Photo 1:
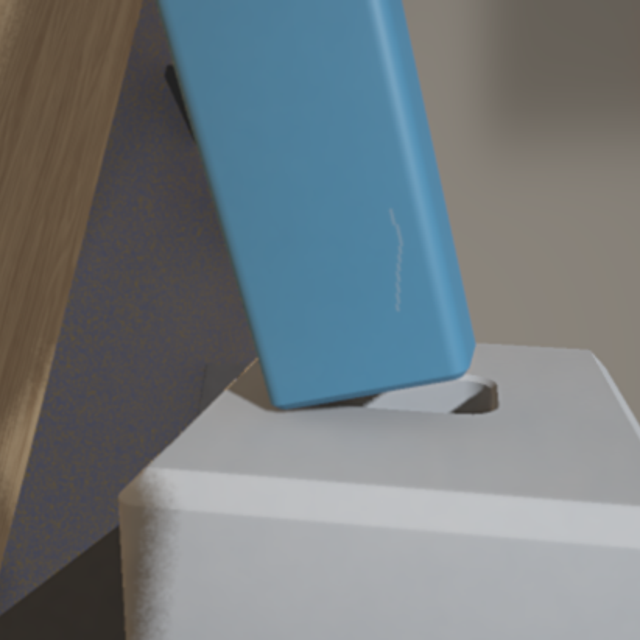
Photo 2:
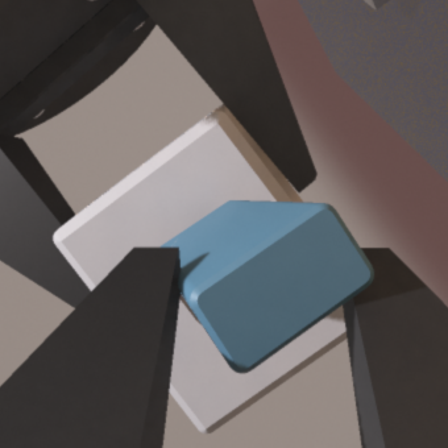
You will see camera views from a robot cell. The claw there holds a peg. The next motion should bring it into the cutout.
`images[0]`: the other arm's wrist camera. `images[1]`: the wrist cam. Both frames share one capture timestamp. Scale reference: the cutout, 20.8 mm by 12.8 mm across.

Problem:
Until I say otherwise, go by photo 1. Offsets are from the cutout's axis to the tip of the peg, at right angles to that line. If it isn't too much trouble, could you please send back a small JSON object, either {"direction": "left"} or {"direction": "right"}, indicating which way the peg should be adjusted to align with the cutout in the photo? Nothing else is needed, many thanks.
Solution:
{"direction": "right"}
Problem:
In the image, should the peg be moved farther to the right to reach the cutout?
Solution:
Yes
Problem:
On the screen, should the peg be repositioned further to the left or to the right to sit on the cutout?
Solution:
It should be repositioned further to the right.
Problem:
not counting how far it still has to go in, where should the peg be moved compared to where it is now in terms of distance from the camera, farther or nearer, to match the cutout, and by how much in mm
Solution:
farther, 7 mm
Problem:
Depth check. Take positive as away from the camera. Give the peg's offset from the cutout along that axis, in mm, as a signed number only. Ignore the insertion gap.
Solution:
-7
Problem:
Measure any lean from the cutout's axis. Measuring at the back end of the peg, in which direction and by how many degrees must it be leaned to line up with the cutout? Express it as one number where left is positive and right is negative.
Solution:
-16°
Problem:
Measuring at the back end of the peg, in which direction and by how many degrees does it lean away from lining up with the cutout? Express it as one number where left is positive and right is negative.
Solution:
+16°
